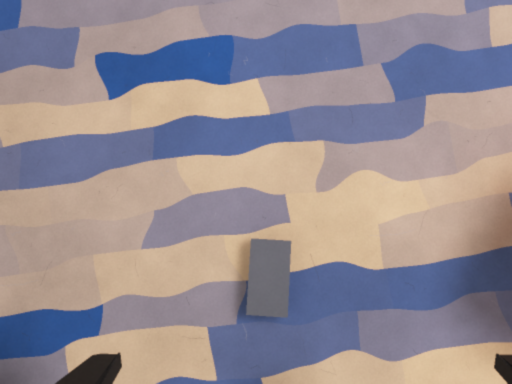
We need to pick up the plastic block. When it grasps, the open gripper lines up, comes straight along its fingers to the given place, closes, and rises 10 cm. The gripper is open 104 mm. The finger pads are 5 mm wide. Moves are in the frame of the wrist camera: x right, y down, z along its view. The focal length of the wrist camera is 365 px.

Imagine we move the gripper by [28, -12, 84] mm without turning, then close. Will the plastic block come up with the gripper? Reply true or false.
false
